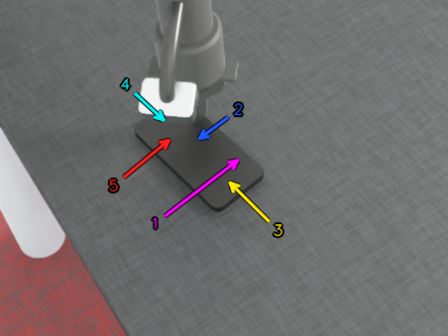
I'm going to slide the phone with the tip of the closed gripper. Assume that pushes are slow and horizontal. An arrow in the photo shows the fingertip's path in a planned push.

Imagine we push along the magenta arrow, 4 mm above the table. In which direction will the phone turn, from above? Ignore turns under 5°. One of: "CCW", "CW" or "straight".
CCW
